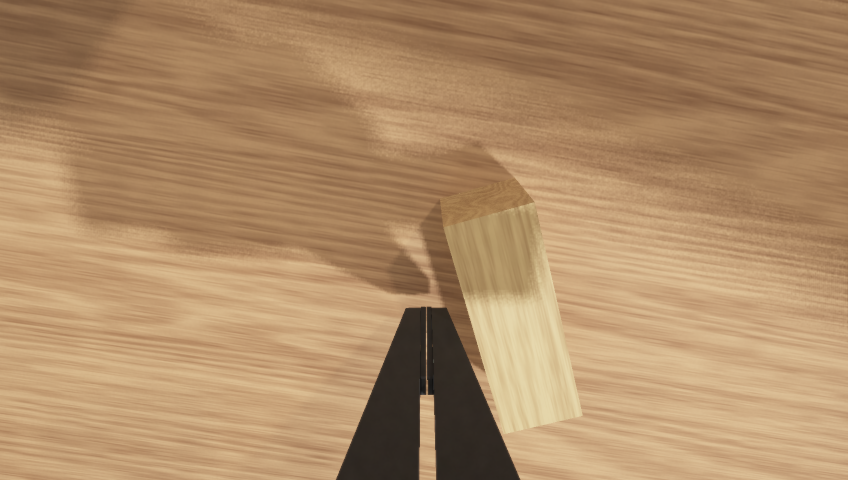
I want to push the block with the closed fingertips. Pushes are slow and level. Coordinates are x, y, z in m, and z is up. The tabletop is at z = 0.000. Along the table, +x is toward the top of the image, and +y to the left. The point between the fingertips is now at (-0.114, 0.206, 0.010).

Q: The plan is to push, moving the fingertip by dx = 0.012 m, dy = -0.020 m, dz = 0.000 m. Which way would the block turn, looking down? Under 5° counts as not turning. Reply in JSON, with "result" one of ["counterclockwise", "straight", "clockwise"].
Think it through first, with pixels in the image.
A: The push goes from (426, 313) to (496, 274).
In the image, it goes mostly right.
The center of mass is at (509, 304). Projected to the push's height, it's at (507, 298).
The push's line passes above the center of mass.
Pushing right, above the center of mass, turns it clockwise.
Answer: {"result": "clockwise"}

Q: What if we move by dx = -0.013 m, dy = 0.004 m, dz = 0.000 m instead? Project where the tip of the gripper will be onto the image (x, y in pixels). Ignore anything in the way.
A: (414, 351)

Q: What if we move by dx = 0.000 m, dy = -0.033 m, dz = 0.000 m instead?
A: (539, 313)
